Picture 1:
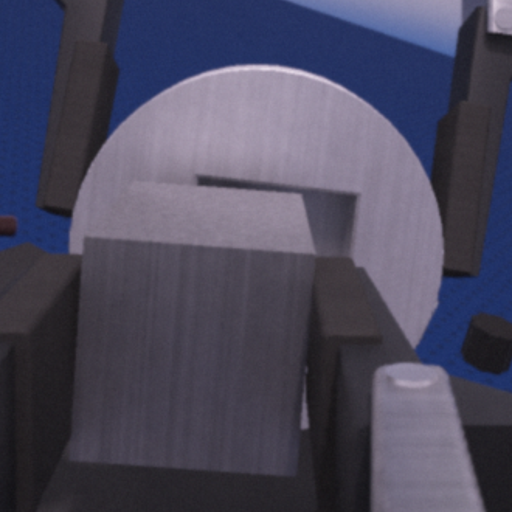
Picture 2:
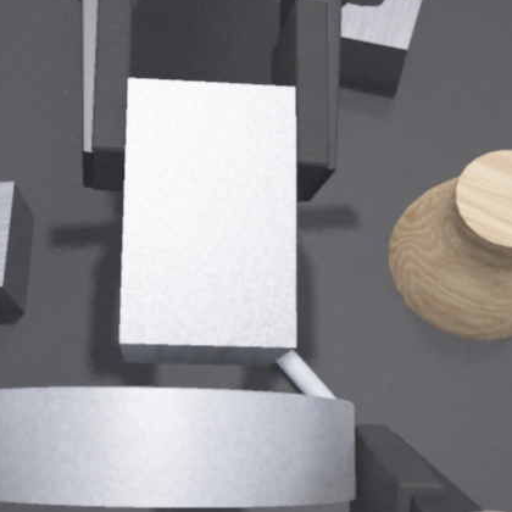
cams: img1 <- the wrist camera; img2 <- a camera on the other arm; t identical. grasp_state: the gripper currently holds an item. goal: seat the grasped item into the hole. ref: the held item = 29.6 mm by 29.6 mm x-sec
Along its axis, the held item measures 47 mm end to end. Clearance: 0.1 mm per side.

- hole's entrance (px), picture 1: x=268, y=265
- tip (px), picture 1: x=211, y=269
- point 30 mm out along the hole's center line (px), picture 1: x=269, y=312
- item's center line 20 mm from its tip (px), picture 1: x=204, y=300
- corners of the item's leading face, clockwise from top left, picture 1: x=133, y=180, x=301, y=193, x=287, y=356, x=122, y=344
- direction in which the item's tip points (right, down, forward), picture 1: [-0.02, -0.09, 1.00]
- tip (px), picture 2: x=202, y=355
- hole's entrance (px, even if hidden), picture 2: x=145, y=403
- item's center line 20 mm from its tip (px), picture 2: x=203, y=251
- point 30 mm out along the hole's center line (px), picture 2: x=150, y=246
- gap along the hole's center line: 9.1 mm
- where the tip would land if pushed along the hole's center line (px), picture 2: x=201, y=404
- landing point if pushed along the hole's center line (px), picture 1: x=213, y=257

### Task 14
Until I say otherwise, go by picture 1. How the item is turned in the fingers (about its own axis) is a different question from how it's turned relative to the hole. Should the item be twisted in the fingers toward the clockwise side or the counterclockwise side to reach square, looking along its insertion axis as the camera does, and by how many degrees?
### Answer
the counterclockwise side, 4 degrees

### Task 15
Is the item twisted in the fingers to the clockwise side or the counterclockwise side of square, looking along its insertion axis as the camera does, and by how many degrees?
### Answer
the clockwise side, 4 degrees

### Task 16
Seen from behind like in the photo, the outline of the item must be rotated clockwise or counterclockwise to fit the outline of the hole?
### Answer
clockwise

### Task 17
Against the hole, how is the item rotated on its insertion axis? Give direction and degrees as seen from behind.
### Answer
Anticlockwise 2°

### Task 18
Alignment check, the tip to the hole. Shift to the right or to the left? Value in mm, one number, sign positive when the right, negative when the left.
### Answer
+10.2

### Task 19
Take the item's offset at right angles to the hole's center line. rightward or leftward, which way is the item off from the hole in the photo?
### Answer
leftward

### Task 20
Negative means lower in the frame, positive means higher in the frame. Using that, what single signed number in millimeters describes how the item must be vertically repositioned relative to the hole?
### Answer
-1.5 mm

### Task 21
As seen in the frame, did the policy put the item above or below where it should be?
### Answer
Above

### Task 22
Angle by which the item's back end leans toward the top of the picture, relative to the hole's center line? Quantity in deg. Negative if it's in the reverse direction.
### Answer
0

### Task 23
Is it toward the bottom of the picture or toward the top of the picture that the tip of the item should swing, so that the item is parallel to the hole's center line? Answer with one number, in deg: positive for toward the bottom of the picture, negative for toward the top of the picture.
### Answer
0
